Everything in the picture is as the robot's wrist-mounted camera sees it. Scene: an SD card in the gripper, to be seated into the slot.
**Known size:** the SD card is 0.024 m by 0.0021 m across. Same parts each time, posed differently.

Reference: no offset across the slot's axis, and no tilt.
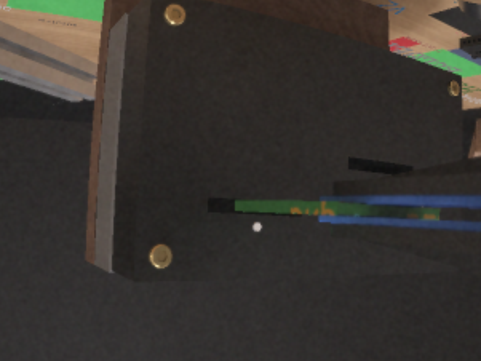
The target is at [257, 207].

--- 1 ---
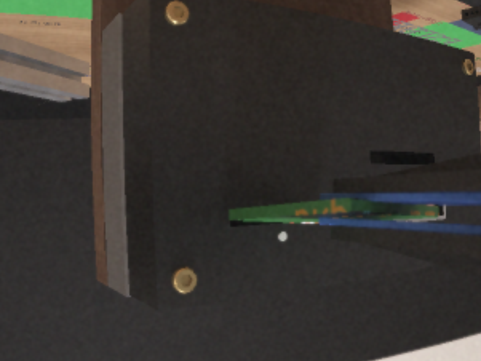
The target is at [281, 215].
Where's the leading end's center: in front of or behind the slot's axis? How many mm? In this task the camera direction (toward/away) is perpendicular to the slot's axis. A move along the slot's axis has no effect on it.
in front, 2 mm
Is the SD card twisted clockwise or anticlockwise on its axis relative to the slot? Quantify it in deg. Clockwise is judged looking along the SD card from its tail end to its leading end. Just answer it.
clockwise, 5°
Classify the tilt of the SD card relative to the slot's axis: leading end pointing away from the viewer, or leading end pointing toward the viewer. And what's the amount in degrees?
toward, 5°
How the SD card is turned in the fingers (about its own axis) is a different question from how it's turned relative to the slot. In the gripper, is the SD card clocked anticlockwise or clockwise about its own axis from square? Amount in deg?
0°
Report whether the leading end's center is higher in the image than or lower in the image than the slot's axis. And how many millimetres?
0 mm
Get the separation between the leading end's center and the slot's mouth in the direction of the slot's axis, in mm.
1 mm

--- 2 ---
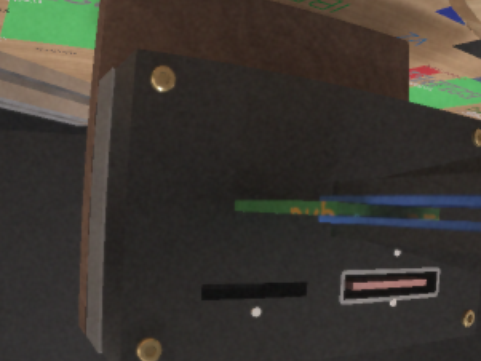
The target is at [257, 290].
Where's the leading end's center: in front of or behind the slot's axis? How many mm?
behind, 2 mm
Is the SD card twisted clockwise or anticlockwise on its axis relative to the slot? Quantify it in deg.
0°
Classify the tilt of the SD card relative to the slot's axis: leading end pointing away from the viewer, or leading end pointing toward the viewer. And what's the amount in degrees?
toward, 2°
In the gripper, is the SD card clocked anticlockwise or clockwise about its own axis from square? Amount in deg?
0°
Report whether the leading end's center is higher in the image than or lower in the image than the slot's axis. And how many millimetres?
higher, 18 mm
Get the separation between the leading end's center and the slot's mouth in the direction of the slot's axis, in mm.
1 mm

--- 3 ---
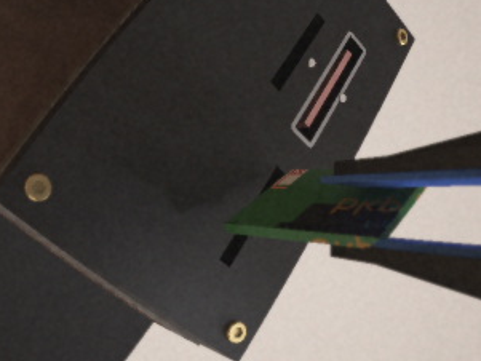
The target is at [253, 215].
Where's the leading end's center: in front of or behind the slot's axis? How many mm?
in front, 3 mm
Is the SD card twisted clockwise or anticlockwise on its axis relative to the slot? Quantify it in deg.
clockwise, 26°
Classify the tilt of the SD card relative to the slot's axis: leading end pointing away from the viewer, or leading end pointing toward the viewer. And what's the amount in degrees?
toward, 15°
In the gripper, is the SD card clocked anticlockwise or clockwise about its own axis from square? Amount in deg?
anticlockwise, 30°
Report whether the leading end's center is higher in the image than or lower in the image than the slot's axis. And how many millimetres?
higher, 4 mm
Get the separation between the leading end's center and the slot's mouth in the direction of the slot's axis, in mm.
8 mm

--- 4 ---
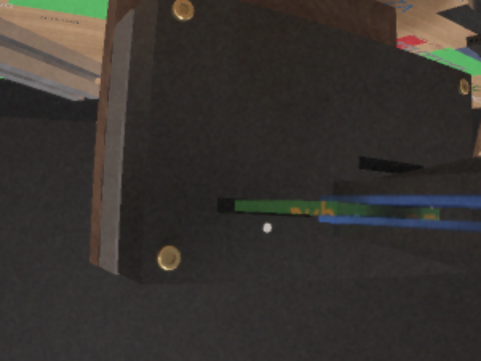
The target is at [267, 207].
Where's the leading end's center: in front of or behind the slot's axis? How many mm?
0 mm
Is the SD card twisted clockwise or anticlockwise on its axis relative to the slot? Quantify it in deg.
0°
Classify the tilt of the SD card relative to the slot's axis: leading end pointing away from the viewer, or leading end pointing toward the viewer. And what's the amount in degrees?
0°
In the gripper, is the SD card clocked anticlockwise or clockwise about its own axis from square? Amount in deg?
0°
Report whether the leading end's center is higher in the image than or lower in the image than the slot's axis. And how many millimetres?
0 mm
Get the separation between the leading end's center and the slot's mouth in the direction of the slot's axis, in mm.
7 mm

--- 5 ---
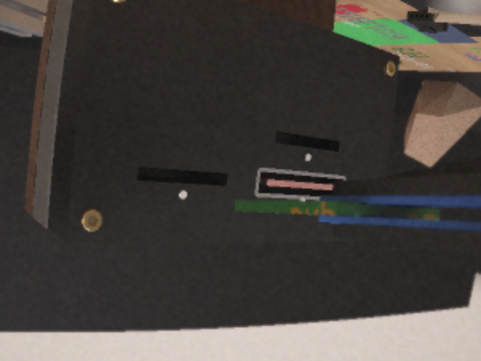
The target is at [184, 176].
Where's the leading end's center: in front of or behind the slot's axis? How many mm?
behind, 9 mm
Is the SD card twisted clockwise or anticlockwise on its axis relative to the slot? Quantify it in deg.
0°
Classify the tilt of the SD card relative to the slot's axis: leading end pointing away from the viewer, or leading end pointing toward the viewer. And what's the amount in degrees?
away, 8°
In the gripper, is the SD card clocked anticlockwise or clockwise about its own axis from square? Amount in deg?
0°
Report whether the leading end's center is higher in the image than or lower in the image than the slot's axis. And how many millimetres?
lower, 1 mm
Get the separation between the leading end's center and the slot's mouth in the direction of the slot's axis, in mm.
28 mm

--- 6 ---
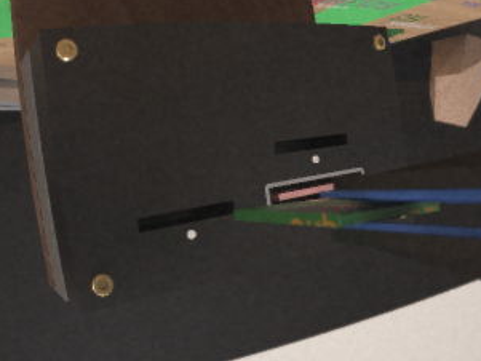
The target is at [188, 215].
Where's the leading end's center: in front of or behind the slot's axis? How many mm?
behind, 12 mm
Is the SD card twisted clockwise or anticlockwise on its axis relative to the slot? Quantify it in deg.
clockwise, 4°
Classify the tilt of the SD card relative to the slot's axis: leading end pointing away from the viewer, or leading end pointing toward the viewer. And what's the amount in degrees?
0°
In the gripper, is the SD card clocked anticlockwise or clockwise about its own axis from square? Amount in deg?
anticlockwise, 9°
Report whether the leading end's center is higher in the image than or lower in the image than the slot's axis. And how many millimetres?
higher, 3 mm
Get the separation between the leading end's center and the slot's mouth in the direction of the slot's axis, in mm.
21 mm

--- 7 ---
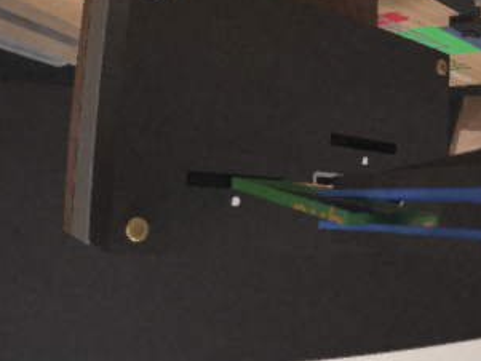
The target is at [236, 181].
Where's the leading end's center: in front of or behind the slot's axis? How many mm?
behind, 3 mm
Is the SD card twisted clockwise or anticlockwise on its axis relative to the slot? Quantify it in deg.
0°
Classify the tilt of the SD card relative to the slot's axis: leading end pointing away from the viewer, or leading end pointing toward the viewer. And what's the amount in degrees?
toward, 3°
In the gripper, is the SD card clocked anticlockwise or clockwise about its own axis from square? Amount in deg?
anticlockwise, 1°
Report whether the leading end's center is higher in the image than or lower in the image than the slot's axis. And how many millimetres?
0 mm
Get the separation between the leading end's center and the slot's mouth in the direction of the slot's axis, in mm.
13 mm
